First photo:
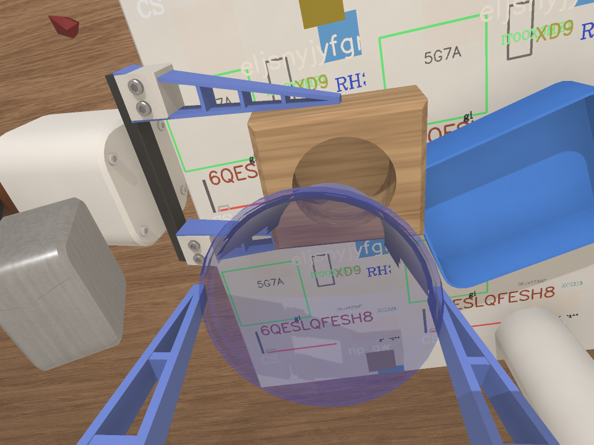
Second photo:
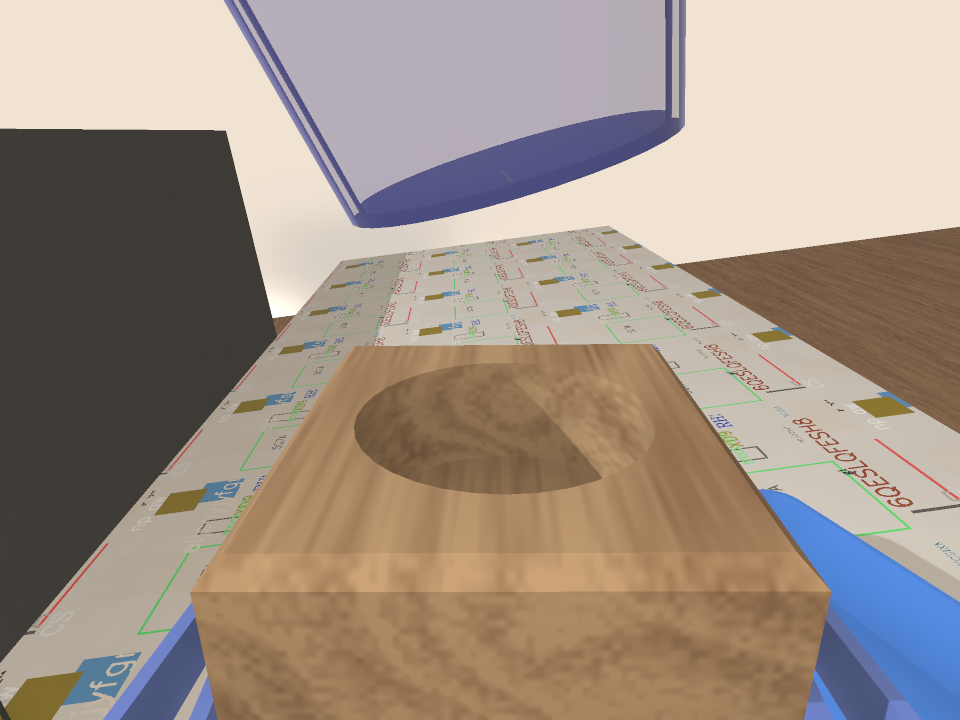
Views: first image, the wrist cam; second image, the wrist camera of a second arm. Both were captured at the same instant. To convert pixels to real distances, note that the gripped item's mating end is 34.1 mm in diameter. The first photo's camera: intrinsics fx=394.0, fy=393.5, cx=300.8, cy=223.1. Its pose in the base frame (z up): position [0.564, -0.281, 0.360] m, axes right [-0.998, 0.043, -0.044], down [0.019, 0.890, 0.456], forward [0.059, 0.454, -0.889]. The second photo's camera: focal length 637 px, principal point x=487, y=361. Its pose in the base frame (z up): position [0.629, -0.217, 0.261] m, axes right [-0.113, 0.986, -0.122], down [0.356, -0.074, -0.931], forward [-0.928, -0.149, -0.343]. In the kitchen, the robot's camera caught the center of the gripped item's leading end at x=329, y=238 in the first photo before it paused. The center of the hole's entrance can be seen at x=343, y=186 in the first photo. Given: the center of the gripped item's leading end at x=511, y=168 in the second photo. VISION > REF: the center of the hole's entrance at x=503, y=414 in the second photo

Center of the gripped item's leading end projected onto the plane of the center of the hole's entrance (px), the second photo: x=511, y=436
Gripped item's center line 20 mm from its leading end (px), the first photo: x=324, y=266
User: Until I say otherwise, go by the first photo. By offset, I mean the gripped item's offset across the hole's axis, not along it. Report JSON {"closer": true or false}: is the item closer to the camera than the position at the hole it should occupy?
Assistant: {"closer": false}
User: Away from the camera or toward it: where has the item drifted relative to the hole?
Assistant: Away from it
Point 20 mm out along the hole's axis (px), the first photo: x=347, y=215
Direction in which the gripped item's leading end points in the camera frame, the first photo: [0.14, -0.31, 0.94]
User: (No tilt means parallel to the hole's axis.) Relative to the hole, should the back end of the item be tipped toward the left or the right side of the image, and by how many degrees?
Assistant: Toward the right side, 4.3 degrees
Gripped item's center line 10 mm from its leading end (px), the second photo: x=483, y=64
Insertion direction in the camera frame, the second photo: [0.01, 0.94, 0.35]
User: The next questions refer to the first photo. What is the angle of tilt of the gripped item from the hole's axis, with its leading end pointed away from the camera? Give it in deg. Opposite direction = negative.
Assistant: 15.5
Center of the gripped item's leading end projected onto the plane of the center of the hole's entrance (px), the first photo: x=327, y=190
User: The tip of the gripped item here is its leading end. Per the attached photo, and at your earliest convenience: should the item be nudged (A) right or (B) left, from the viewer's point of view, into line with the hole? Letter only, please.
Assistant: A
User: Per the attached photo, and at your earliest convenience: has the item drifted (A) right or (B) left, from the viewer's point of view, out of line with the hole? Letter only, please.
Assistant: B
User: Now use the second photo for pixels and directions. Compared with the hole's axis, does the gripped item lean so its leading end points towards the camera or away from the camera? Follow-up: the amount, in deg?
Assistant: 4.4° away
